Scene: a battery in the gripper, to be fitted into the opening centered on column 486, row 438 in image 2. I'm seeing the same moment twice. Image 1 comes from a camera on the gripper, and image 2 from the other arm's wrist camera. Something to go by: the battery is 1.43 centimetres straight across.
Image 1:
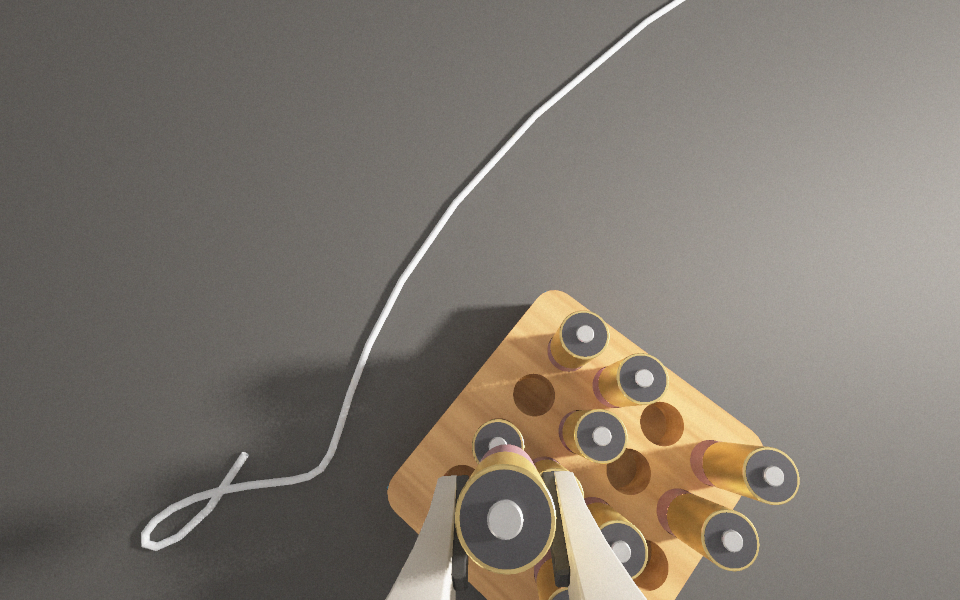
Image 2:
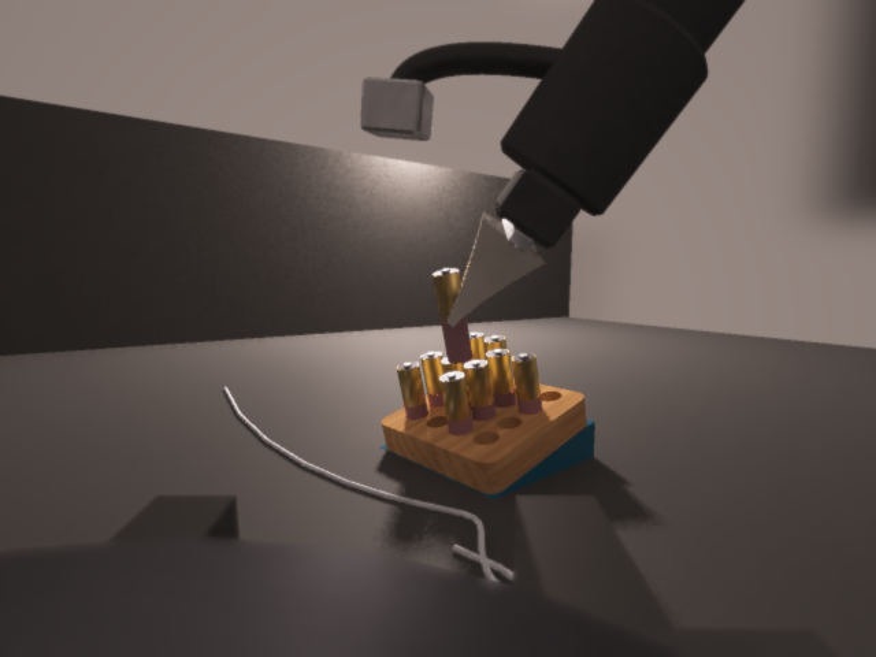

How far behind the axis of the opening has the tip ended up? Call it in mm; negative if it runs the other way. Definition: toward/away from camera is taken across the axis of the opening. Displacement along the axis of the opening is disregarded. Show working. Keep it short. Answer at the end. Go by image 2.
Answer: Tip at [460, 359], opening at [486, 438]
Gap along the axis ≈ 42.1 mm
Pushed straight in, it lands at [471, 426]
Its miss has a component of 13.4 px away from the viewer
Scale that way ≈ 0.84 px/mm
Offset = 13.4 / 0.84 = 16.0 mm
Answer: 16.0
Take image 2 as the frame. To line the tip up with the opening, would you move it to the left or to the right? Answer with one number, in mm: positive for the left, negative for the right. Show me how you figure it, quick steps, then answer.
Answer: Tip at [460, 359], opening at [486, 438]
Gap along the axis ≈ 42.1 mm
Pushed straight in, it lands at [471, 426]
Its miss has a component of 12.6 px to the left
Scale that way ≈ 1.77 px/mm
Offset = 12.6 / 1.77 = 7.1 mm
Answer: -7.1
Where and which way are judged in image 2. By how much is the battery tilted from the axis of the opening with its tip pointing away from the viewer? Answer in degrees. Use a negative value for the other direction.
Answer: 1
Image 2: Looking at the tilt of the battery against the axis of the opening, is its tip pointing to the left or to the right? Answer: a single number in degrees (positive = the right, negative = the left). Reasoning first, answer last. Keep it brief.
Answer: Tip at [460, 359]
50 mm back along its center line: [445, 271]
If it were straight, that would be at [445, 271]
The difference has a component of 0.2 px to the left
At about 1.88 px/mm, that's 0.2 / 1.88 = 0.1 mm
Its rear end leans asin(0.1 / 50) = 0° that way
Answer: 0
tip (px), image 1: [506, 474]
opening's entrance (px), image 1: [462, 487]
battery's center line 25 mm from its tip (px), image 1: [506, 490]
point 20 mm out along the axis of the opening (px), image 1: [456, 498]
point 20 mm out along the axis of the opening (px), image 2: [481, 405]
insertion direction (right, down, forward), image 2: [0.17, 0.95, 0.27]
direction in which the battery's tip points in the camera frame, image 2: [0.17, 0.94, 0.28]
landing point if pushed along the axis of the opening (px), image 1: [505, 459]
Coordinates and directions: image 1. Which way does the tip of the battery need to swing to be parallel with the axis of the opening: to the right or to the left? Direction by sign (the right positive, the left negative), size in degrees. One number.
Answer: -1
